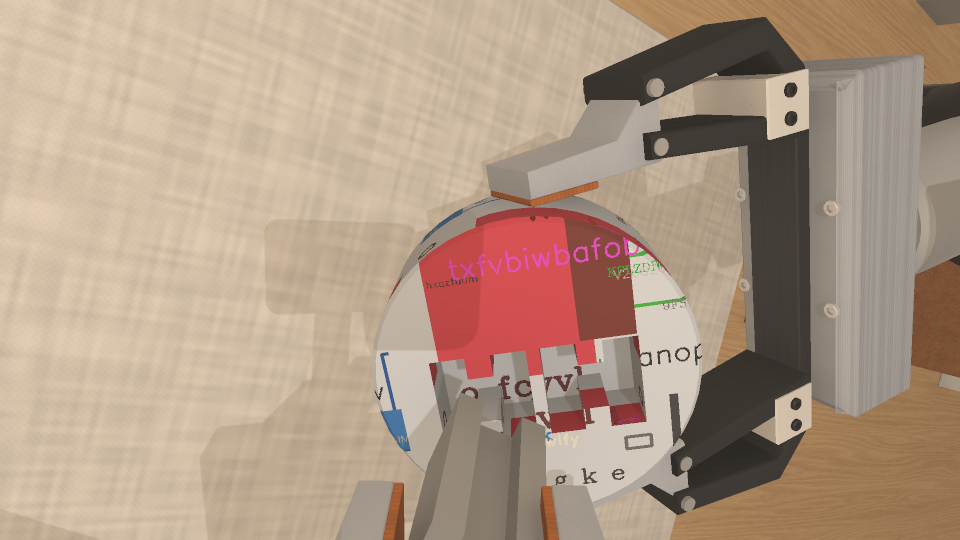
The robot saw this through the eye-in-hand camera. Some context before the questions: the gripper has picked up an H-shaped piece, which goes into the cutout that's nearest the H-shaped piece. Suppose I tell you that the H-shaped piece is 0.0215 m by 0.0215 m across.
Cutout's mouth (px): [484, 399]
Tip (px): [485, 445]
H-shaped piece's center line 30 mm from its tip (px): [474, 532]
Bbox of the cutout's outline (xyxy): [430, 352, 537, 444]
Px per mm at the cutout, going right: 3.9
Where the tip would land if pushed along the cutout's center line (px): [487, 414]
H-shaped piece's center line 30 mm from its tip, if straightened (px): [481, 532]
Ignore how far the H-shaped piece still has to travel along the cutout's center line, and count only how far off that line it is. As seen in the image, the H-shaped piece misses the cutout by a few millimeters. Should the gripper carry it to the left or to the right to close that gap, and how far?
To the left, 0.8 mm
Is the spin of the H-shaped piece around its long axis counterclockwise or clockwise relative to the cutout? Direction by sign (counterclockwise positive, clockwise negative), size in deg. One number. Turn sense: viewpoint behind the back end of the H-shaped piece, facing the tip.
-32
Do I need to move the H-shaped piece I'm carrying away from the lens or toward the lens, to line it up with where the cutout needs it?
I need to move it toward the lens.
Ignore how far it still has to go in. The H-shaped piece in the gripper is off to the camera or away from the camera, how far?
Away from the camera, 4.2 mm.
